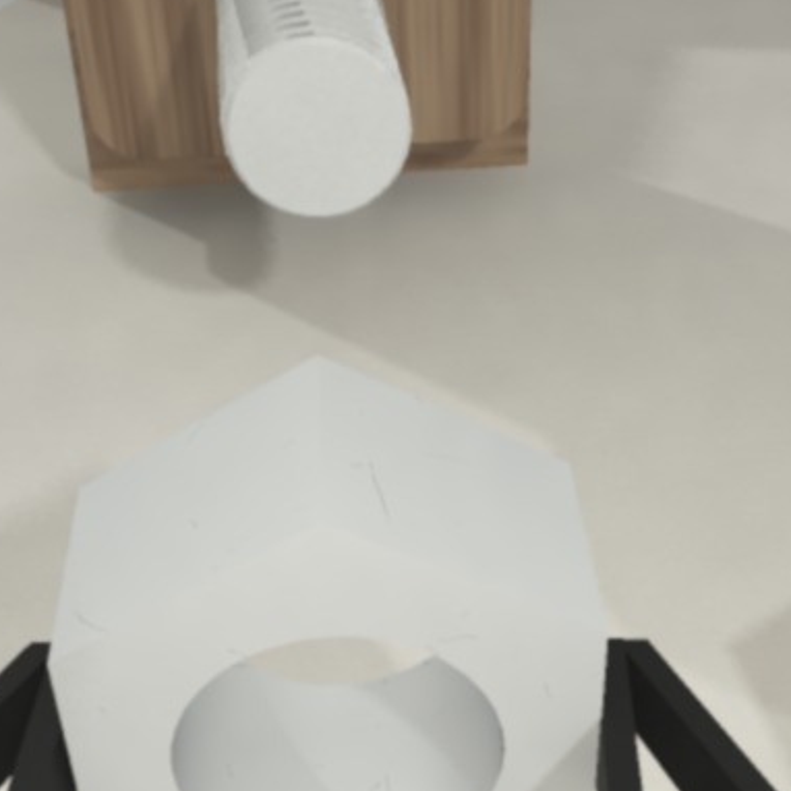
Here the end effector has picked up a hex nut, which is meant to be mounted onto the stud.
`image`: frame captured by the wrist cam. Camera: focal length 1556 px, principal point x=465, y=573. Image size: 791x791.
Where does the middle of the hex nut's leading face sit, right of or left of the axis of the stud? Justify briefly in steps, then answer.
Leading end at x=334, y=580, stud at x=318, y=132
Gap along the axis ≈ 68.0 mm
Pushed straight on, it lands at x=288, y=175
Its miss has a component of 35.9 px left
Scale that way ≈ 9.75 px/mm
Offset = 35.9 / 9.75 = 3.7 mm
Answer: left
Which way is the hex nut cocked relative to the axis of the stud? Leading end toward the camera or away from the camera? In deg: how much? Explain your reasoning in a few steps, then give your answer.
Leading end at x=334, y=580
10 mm back along its center line: x=337, y=680
If it were straight, that would be at x=345, y=675
The difference has a component of 3.5 px away from the camera
At about 11.56 px/mm, that's 3.5 / 11.56 = 0.3 mm
Its tail end leans asin(0.3 / 10) = 2° that way, so its leading end points toward the camera
Answer: toward, 2°
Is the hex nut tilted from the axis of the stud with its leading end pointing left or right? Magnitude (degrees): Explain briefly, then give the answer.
Leading end at x=334, y=580
10 mm back along its center line: x=337, y=680
If it were straight, that would be at x=345, y=675
The difference has a component of 9.0 px left
At about 15.55 px/mm, that's 9.0 / 15.55 = 0.6 mm
Its tail end leans asin(0.6 / 10) = 3° that way, so its leading end points right
Answer: right, 3°
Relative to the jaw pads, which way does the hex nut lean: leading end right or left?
left
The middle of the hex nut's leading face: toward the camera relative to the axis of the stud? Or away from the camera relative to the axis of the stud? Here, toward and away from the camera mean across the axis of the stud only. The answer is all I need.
away
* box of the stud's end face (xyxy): [228, 44, 406, 215]
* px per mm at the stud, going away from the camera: 9.4
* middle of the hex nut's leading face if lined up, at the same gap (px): x=381, y=525
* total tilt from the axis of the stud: 4°
